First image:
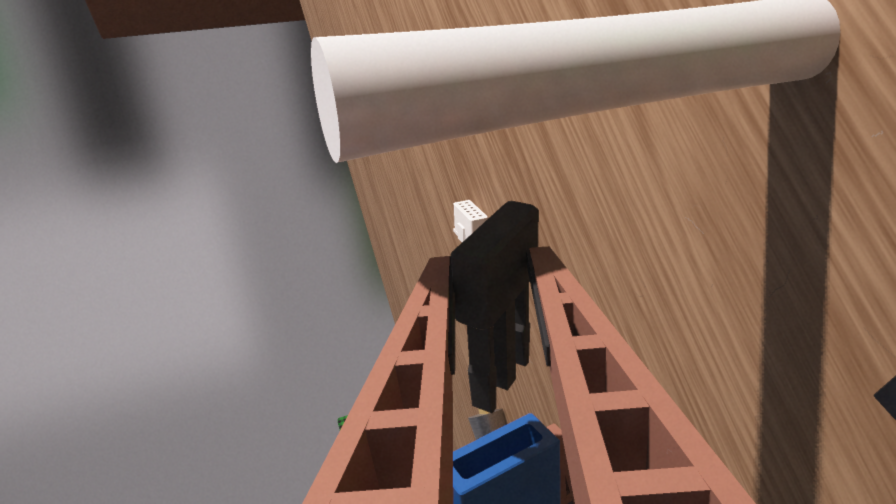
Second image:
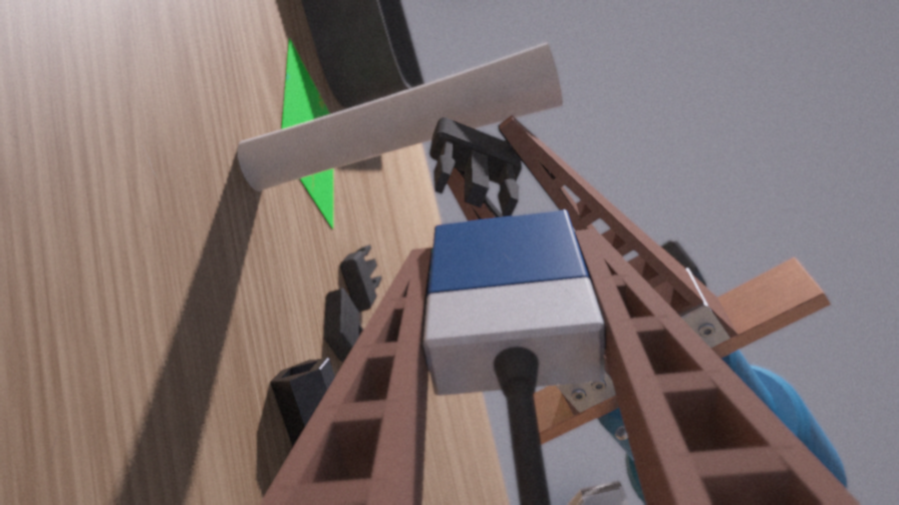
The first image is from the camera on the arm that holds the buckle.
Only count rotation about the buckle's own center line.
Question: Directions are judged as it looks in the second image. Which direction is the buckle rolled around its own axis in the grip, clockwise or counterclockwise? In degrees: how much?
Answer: 31 degrees counterclockwise
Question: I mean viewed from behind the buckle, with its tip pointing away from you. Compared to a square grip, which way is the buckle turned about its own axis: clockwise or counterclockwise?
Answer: Clockwise
